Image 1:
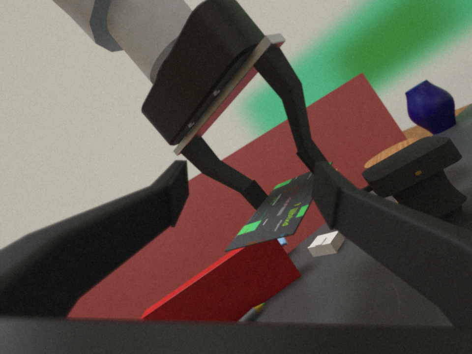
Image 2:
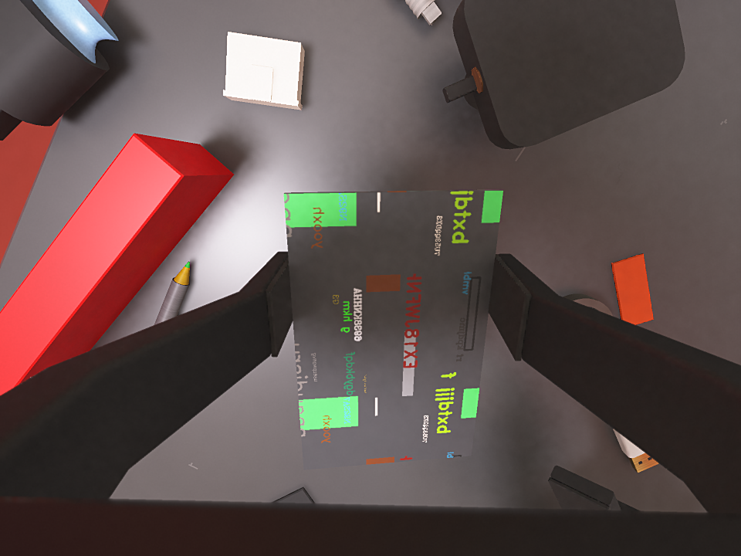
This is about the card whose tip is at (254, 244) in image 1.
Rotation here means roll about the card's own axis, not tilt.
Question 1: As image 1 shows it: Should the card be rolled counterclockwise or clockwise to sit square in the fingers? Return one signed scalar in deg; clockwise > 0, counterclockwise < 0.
-8
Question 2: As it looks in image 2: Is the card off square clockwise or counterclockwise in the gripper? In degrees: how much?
Counterclockwise, 8 degrees
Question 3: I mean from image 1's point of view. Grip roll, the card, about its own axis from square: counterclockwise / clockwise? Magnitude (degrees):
Clockwise, 8 degrees
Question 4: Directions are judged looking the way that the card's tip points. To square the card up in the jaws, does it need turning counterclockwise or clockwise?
Clockwise
